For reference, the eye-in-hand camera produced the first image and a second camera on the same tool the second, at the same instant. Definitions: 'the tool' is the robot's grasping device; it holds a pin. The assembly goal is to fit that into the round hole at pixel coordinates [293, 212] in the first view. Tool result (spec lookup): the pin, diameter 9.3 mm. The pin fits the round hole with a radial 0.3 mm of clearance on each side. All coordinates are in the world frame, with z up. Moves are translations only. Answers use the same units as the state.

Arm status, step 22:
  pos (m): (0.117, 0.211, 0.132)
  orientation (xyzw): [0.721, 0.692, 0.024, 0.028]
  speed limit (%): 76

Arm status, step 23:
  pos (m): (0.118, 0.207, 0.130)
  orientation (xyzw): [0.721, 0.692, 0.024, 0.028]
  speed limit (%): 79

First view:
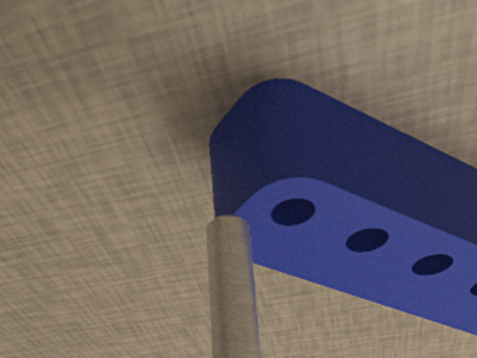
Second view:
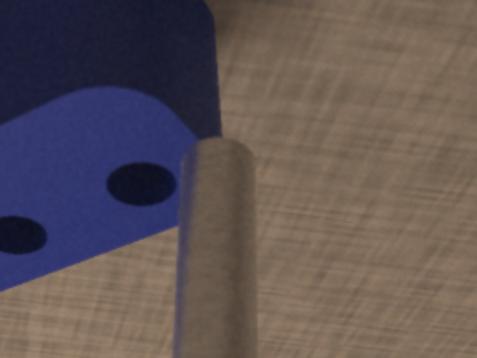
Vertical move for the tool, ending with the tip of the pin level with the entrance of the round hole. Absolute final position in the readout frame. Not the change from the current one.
(0.118, 0.207, 0.125)
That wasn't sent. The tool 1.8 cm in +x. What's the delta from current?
(0.018, 0.000, 0.000)
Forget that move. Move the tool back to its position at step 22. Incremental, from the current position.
(-0.001, 0.004, 0.002)
